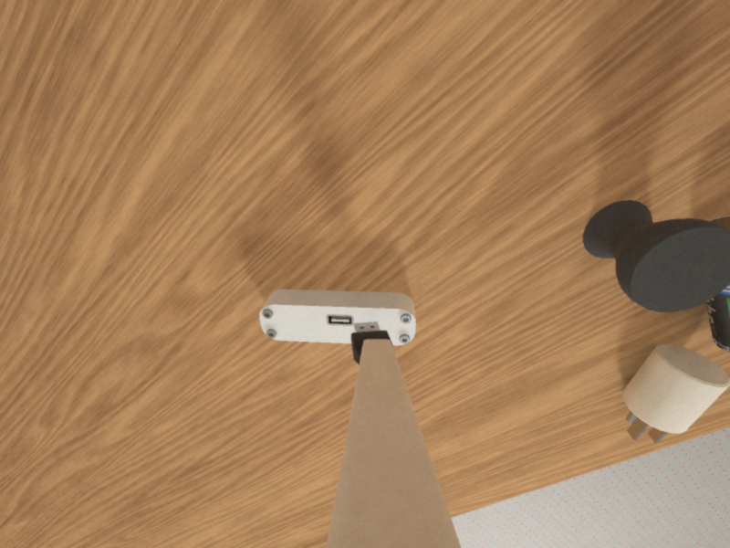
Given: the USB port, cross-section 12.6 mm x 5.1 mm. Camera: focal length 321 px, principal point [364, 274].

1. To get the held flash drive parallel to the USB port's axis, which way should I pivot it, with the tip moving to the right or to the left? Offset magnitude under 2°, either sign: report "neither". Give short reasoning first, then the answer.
Tip at [365, 326]
10 mm back along its center line: [368, 335]
If it were straight, that would be at [364, 339]
The difference has a component of 3.5 px to the right
At about 2.06 px/mm, that's 3.5 / 2.06 = 1.7 mm
Its back end leans asin(1.7 / 10) = 10° that way, so its tip points to the left
Answer: right
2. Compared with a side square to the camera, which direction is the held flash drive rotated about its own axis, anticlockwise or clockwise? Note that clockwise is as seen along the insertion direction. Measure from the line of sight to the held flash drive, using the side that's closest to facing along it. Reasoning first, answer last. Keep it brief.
Across its tip, its midline runs from [354, 326] to [377, 325]
Square to the camera, that would run from [354, 329] to [377, 322]
So it's rolled about 14° clockwise
Answer: clockwise
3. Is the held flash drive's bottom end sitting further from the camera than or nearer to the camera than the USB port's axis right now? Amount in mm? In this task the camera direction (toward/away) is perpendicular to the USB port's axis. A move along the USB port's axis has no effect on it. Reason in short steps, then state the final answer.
Tip at [365, 326], USB port at [340, 320]
Gap along the axis ≈ 5.8 mm
Pushed straight in, it lands at [366, 319]
Its miss has a component of 5.5 px nearer to the camera
Scale that way ≈ 1.5 px/mm
Offset = 5.5 / 1.5 = 3.7 mm
Answer: 3.7 mm nearer
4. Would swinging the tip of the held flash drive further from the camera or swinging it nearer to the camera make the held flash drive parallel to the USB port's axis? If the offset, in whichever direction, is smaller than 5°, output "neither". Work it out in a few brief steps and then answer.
Tip at [365, 326]
10 mm back along its center line: [368, 335]
If it were straight, that would be at [364, 339]
The difference has a component of 3.6 px nearer to the camera
At about 1.6 px/mm, that's 3.6 / 1.6 = 2.2 mm
Its back end leans asin(2.2 / 10) = 13° that way, so its tip points further from the camera
Answer: nearer
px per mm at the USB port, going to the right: 1.9
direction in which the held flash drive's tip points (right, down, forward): [-0.13, -0.30, 0.94]
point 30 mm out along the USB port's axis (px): [330, 360]
